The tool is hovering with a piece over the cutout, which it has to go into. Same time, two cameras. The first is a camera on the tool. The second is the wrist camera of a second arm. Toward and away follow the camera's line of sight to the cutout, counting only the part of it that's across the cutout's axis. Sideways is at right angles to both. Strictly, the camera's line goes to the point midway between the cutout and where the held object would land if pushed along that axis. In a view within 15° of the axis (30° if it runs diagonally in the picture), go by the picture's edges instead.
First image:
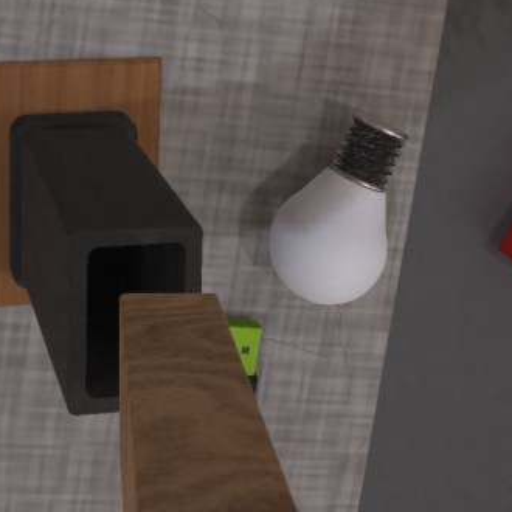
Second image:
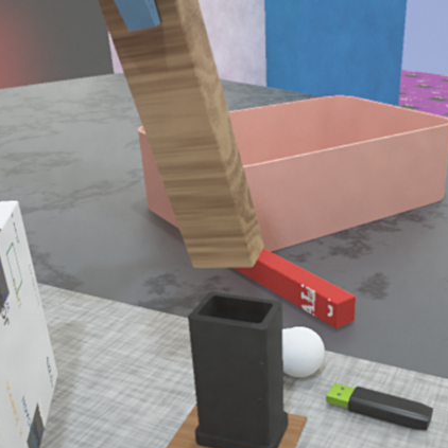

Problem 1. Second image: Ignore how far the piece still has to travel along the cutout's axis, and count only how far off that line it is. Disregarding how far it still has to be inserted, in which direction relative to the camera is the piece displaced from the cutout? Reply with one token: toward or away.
away

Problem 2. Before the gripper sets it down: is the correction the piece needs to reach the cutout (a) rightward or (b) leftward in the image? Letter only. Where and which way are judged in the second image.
a

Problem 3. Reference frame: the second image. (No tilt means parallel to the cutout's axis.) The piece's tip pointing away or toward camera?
away

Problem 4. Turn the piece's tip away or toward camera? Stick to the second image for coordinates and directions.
toward

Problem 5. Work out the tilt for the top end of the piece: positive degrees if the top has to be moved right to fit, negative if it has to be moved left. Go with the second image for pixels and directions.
+12°

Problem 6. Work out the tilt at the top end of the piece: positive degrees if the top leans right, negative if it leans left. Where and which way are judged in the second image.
-12°
